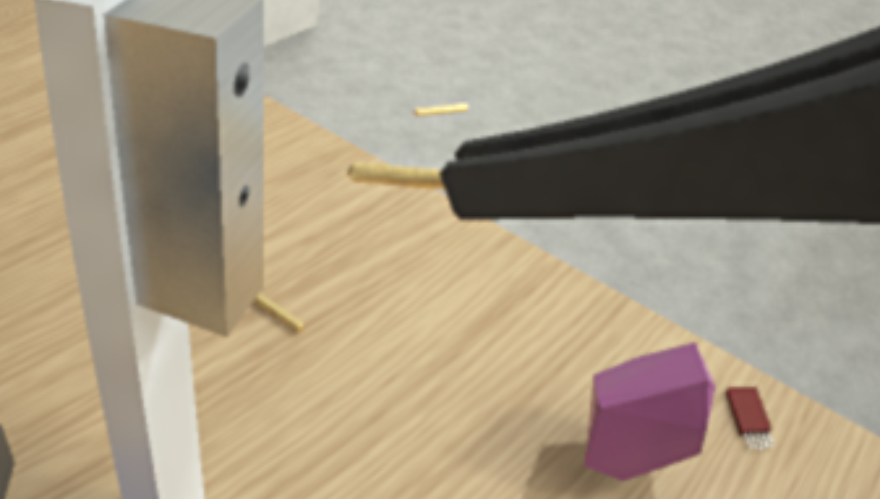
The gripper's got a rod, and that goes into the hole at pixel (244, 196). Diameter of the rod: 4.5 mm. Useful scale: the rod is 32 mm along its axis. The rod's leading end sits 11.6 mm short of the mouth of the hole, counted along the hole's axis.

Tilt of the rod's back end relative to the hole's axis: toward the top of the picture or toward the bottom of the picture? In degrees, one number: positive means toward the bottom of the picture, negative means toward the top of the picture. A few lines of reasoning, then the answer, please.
Leading end at (348, 171)
20 mm back along its center line: (436, 179)
If it were straight, that would be at (432, 193)
The difference has a component of 14.8 px toward the top of the picture
At about 4.55 px/mm, that's 14.8 / 4.55 = 3.3 mm
Its back end leans asin(3.3 / 20) = 9° that way, so its leading end points toward the bottom of the picture
Answer: -9

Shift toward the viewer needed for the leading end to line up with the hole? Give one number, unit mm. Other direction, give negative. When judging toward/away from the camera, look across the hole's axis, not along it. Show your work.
Leading end at (348, 171), hole at (244, 196)
Gap along the axis ≈ 11.6 mm
Pushed straight in, it lands at (300, 159)
Its miss has a component of 44.7 px away from the viewer
Scale that way ≈ 1.6 px/mm
Offset = 44.7 / 1.6 = 27.9 mm
Answer: 27.9

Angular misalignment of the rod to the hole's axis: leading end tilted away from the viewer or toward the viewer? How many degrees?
3 degrees toward

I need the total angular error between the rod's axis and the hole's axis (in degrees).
10
